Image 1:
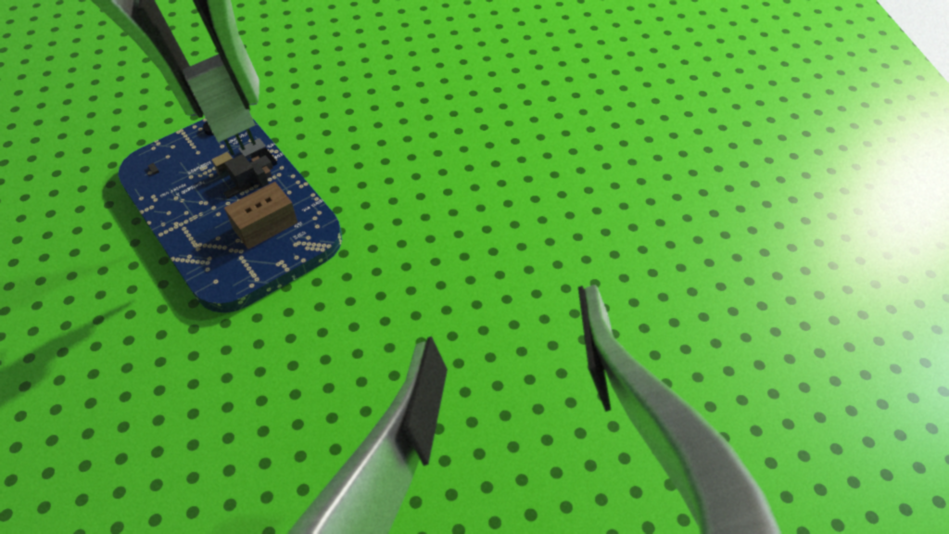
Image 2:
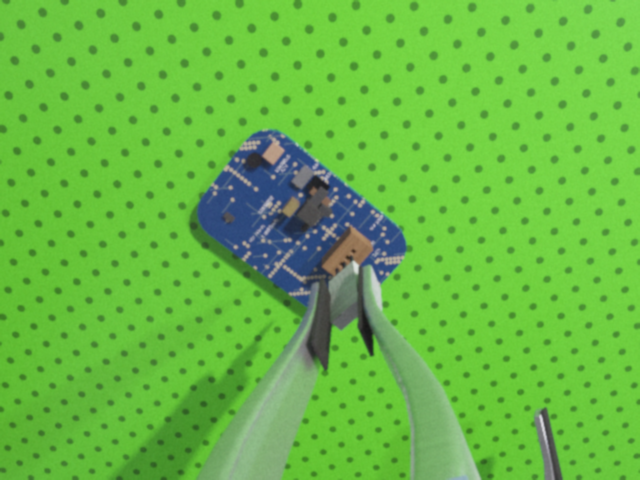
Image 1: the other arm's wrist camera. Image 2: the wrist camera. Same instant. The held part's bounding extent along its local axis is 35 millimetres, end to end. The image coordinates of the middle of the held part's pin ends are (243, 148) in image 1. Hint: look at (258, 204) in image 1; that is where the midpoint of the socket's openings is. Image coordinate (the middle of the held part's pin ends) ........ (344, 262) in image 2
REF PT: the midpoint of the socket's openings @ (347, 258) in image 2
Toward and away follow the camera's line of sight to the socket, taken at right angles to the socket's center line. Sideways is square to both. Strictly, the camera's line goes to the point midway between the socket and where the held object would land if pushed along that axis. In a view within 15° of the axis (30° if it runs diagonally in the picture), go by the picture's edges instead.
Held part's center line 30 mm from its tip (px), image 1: (210, 78)
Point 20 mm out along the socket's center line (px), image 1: (242, 160)
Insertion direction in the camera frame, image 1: [0.01, 0.59, 0.81]
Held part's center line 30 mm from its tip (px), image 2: (348, 307)
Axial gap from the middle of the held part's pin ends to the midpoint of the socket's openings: 19.2 mm
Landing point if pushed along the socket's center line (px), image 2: (342, 245)
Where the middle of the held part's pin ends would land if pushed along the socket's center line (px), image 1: (258, 191)
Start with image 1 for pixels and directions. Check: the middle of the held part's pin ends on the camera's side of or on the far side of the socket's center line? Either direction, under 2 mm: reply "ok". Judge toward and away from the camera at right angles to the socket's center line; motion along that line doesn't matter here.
Far side
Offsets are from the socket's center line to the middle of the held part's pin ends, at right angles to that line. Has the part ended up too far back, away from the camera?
Yes
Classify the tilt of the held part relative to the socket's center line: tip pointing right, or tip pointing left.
Right
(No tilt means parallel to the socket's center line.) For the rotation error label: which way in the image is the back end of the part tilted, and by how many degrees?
Left, 3.9°
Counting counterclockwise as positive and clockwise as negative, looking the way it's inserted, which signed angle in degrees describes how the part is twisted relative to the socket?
-5.4°
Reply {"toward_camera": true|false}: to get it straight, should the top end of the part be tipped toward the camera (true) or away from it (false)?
{"toward_camera": false}
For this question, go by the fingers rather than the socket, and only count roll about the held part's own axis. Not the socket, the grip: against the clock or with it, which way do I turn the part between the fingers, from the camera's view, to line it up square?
with
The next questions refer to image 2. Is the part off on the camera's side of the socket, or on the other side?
the camera's side
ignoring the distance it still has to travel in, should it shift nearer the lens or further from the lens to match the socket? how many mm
further from the lens, 5.4 mm
